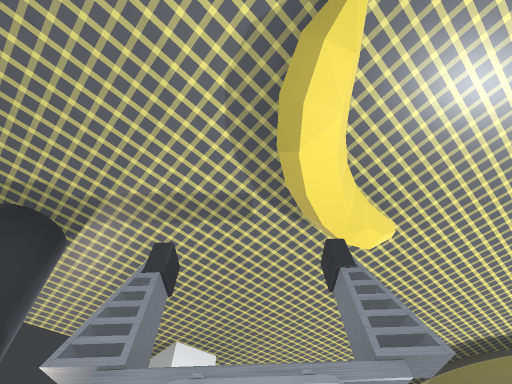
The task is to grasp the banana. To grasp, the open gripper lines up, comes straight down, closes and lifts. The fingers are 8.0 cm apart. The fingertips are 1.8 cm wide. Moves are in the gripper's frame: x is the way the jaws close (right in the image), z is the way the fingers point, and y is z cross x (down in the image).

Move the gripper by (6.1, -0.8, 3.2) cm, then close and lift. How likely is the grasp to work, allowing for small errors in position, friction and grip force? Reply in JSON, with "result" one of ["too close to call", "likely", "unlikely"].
{"result": "likely"}

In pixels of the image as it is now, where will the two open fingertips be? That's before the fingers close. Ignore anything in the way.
(282, 206) and (404, 203)

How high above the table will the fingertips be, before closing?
1.0 cm

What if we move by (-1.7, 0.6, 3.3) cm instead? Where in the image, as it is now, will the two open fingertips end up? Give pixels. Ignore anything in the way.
(164, 224) and (283, 221)

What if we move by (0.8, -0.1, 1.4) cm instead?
(197, 235) and (330, 232)

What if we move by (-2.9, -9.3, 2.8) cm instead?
(85, 57) and (273, 57)

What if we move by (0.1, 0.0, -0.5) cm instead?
(176, 262) and (326, 259)
